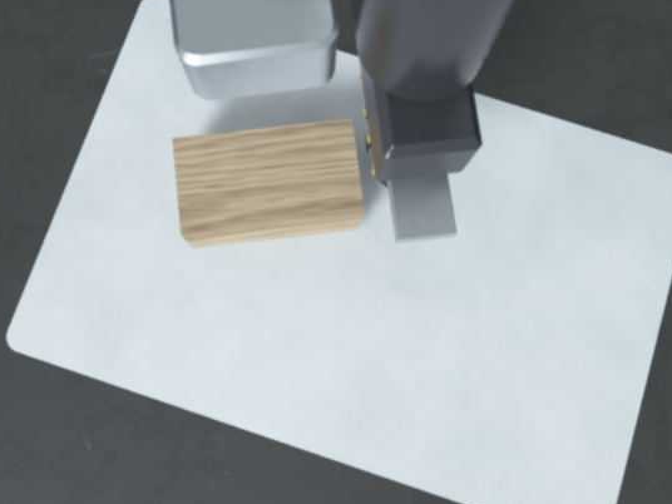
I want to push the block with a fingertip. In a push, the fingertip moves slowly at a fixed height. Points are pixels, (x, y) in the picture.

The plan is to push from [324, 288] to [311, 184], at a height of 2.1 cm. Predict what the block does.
It slides, and turns counterclockwise by about 30° (seen from above).
